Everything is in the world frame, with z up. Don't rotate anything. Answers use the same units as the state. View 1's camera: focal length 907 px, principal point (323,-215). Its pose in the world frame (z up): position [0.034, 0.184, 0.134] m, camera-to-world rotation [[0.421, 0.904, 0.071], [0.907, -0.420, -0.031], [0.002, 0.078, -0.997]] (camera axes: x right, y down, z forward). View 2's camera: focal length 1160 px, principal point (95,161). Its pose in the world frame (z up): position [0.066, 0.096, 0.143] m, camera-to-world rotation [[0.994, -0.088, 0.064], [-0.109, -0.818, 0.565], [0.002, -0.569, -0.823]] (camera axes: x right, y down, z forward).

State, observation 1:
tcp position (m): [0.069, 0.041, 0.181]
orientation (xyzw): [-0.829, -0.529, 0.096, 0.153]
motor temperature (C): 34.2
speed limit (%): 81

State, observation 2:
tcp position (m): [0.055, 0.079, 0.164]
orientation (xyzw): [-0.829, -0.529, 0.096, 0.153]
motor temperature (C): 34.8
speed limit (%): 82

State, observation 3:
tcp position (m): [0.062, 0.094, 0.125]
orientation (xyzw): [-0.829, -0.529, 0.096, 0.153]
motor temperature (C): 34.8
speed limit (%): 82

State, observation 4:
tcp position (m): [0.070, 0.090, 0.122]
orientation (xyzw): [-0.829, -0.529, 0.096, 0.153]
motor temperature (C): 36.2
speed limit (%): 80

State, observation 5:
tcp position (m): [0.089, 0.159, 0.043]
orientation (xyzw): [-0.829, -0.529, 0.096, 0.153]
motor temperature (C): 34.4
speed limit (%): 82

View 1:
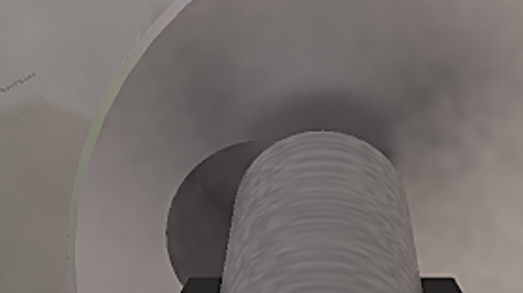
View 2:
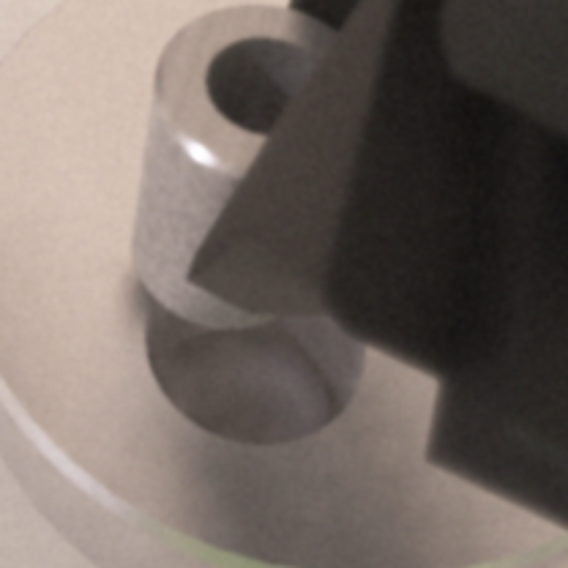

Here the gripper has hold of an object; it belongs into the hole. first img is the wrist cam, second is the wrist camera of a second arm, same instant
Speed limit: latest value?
82%
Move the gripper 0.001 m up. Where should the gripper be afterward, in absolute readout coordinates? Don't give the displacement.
[0.089, 0.159, 0.044]
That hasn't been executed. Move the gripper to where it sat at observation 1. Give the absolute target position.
[0.069, 0.041, 0.181]
